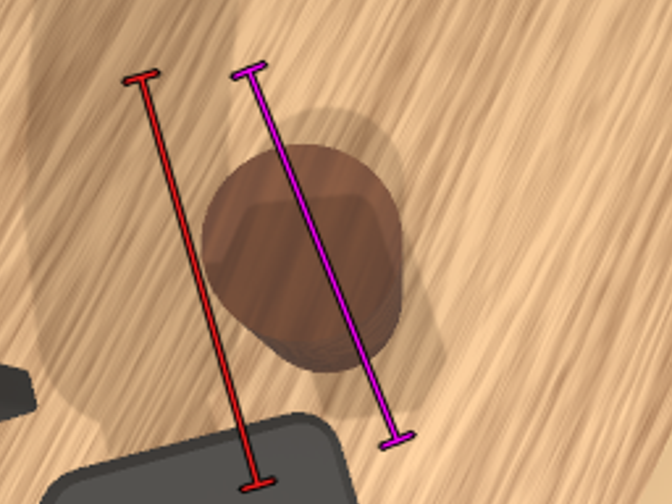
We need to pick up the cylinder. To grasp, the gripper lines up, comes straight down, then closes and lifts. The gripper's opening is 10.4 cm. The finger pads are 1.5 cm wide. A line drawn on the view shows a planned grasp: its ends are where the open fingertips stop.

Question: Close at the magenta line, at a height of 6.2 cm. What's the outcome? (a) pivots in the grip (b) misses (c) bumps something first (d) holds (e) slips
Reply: d
